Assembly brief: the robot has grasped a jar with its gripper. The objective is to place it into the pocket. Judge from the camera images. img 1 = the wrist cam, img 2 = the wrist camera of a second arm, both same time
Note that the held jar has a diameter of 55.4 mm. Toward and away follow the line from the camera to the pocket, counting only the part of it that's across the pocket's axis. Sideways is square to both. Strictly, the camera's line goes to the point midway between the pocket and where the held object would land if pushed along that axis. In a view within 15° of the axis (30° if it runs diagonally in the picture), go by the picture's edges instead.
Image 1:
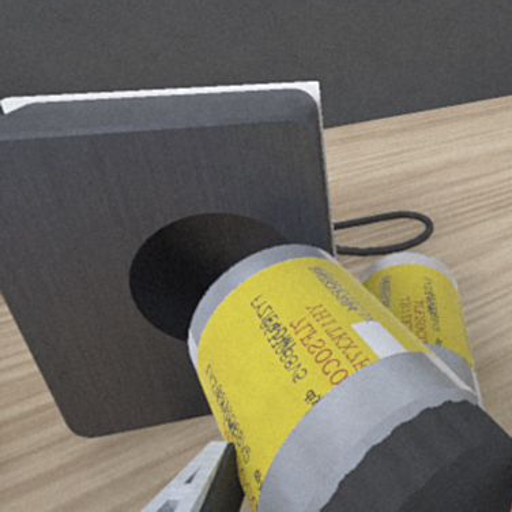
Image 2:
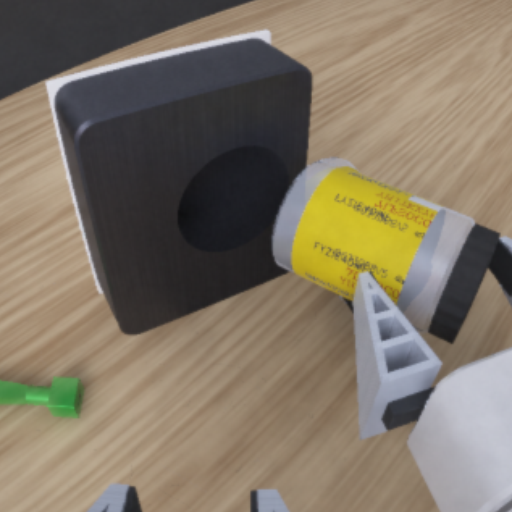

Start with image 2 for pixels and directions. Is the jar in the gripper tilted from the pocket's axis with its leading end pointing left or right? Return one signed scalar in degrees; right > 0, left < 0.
-21

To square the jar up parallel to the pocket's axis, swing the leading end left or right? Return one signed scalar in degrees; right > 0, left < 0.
21

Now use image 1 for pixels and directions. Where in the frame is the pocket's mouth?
(221, 284)

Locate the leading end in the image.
(274, 314)

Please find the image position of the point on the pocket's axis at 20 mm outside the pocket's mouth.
(211, 318)

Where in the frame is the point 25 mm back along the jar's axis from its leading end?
(304, 357)

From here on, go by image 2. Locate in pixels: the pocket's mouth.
(235, 201)

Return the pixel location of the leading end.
(301, 212)

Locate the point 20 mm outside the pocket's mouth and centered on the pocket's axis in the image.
(255, 224)

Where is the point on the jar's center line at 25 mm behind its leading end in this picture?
(346, 232)

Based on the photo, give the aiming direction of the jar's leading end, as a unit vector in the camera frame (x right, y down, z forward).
[-0.81, -0.36, 0.46]

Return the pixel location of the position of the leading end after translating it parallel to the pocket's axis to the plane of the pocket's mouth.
(273, 184)

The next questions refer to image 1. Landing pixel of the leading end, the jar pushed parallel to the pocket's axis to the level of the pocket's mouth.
(278, 270)

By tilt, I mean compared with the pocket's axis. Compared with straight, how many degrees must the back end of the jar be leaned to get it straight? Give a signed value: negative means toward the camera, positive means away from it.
+8°

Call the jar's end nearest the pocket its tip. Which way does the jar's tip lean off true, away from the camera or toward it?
Away
